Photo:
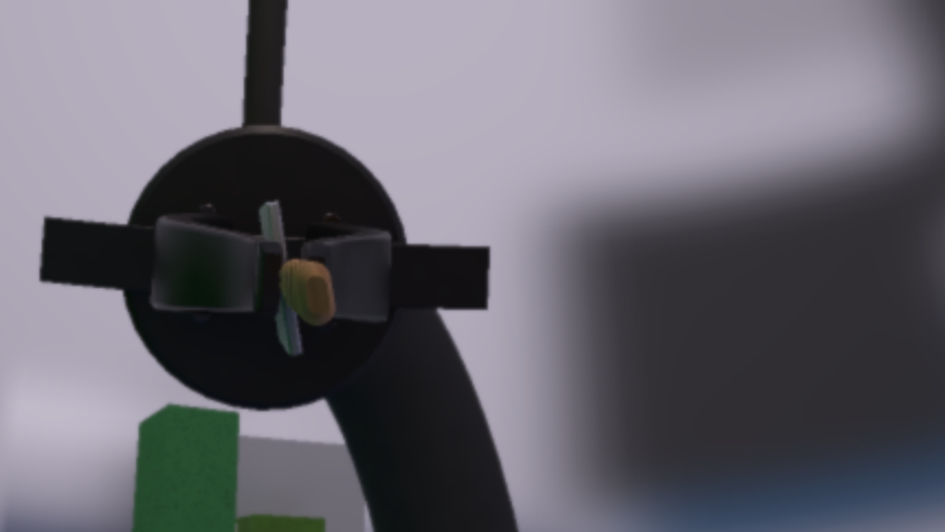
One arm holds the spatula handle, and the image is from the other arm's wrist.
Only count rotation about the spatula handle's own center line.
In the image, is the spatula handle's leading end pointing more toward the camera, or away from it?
Toward
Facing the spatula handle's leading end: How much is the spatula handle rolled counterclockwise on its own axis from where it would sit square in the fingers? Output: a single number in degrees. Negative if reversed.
+12
